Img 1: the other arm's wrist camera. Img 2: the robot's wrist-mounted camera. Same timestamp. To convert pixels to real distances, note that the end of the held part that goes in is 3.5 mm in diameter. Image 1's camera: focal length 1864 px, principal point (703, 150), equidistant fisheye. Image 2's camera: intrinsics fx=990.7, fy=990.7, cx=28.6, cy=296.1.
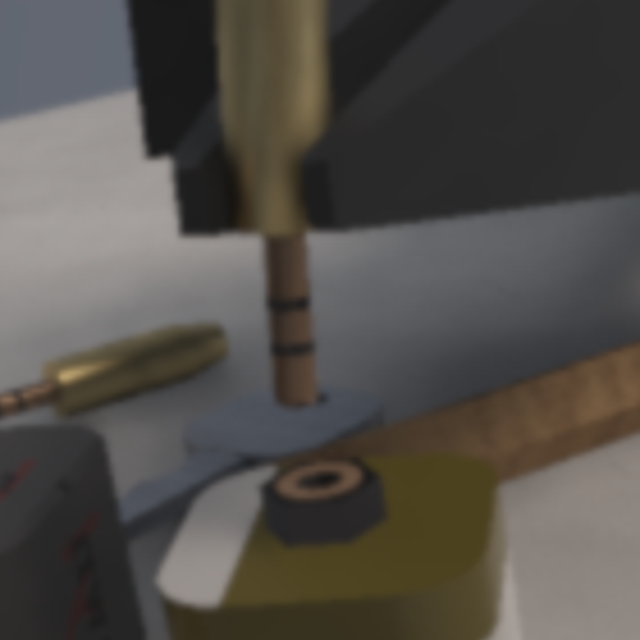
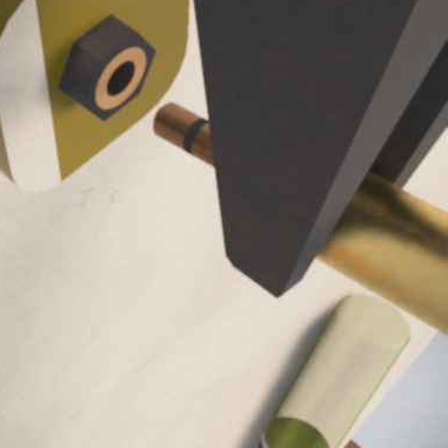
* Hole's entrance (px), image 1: (319, 480)
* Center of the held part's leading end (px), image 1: (296, 404)
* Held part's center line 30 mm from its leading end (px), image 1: (271, 18)
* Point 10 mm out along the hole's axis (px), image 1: (300, 361)
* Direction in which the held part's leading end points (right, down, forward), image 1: [0.03, 0.99, 0.11]
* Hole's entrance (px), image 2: (120, 78)
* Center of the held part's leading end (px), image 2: (161, 116)
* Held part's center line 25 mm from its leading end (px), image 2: (392, 243)
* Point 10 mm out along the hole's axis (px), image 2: (195, 132)
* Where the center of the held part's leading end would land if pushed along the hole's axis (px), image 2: (113, 81)
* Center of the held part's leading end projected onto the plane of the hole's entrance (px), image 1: (309, 480)
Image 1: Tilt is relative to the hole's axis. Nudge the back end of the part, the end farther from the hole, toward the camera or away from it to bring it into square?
Toward the camera
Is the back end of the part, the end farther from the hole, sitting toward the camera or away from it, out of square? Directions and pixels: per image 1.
Away from it
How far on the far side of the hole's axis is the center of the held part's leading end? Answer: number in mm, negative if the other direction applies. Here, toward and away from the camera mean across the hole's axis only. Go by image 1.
0.4
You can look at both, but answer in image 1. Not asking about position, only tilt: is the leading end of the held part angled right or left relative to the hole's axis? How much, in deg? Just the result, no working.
Left, 5 degrees
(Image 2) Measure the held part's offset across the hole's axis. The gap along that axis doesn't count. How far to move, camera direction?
0.7 mm away from the camera.
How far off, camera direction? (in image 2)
0.7 mm too close to the camera.
